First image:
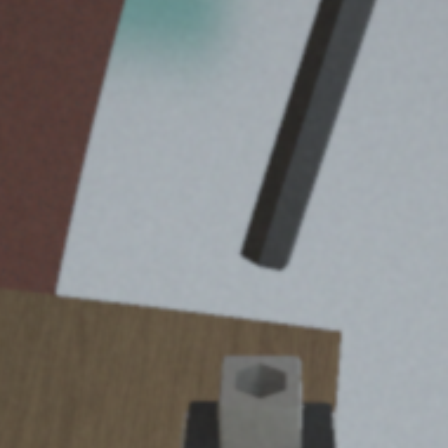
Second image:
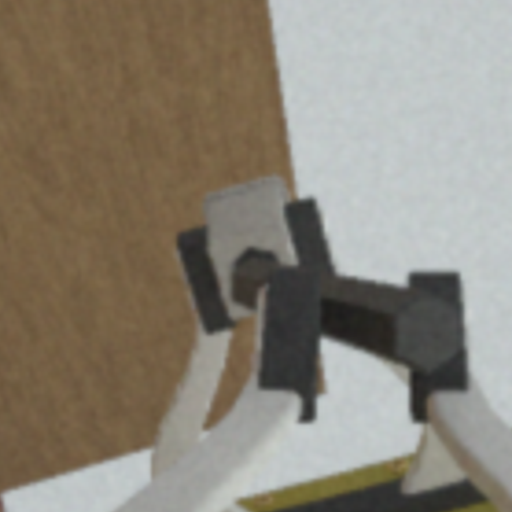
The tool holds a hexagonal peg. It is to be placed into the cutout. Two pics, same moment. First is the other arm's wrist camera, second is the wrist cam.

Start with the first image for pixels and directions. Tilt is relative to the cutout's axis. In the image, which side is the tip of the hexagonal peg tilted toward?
Left
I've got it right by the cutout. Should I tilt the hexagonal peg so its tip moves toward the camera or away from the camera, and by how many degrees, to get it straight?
Tip away from the camera, 13°
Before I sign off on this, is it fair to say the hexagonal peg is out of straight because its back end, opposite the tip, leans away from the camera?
Yes
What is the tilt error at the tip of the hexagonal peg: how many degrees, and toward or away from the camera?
13° toward the camera
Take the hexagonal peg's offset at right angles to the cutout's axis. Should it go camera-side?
Yes.
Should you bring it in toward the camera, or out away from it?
In toward the camera
